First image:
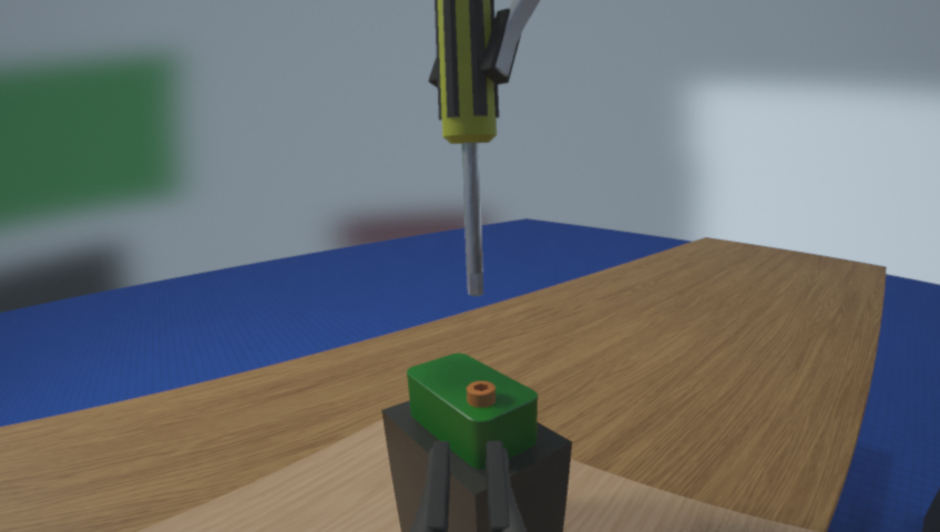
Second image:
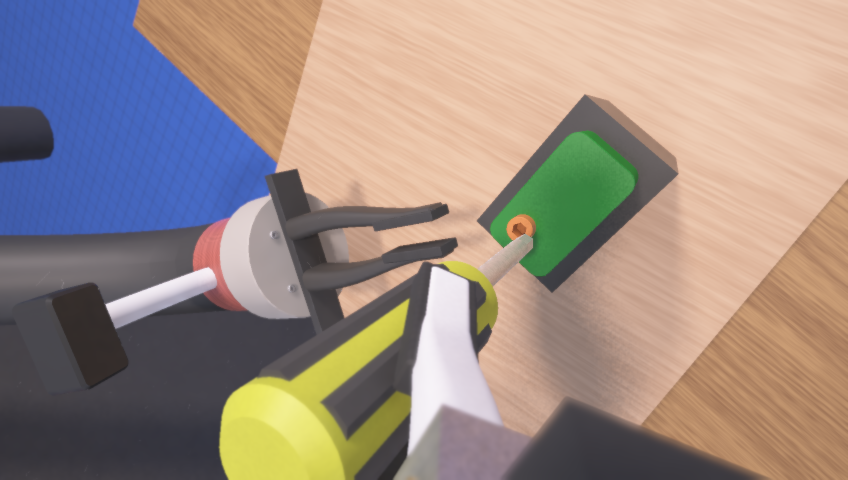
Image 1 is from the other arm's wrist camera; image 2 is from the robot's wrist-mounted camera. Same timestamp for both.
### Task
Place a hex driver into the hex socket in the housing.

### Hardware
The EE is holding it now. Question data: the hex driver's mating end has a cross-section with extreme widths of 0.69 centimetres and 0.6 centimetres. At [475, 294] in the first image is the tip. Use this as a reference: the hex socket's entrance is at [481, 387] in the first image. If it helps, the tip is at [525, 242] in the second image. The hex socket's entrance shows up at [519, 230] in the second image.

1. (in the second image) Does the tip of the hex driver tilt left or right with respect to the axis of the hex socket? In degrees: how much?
0.0°

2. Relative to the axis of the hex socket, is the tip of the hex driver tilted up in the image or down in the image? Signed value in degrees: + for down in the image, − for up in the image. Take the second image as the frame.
0.0

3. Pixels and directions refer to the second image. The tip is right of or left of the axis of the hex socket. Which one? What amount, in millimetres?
12.7 mm right

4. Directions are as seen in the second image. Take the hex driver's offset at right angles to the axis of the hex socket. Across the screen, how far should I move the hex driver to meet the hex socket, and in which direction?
12.7 mm to the left

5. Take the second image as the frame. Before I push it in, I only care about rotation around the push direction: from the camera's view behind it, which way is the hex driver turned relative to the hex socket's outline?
Counterclockwise

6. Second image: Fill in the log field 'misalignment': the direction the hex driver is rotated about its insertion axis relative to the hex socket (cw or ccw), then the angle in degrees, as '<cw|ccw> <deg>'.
ccw 11.4

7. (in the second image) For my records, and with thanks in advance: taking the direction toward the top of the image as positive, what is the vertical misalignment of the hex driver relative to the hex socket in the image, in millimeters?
+4.5 mm
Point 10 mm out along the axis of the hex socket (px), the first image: [480, 366]
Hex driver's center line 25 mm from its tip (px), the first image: [473, 236]
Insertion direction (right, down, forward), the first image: [0.04, 0.97, 0.22]
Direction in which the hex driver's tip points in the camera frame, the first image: [0.04, 0.97, 0.22]
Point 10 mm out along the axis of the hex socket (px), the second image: [512, 234]
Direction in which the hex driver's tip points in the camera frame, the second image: [0.43, -0.24, 0.87]
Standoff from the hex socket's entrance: 37.5 mm
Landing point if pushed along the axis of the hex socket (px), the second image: [547, 223]
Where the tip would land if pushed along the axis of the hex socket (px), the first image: [478, 373]
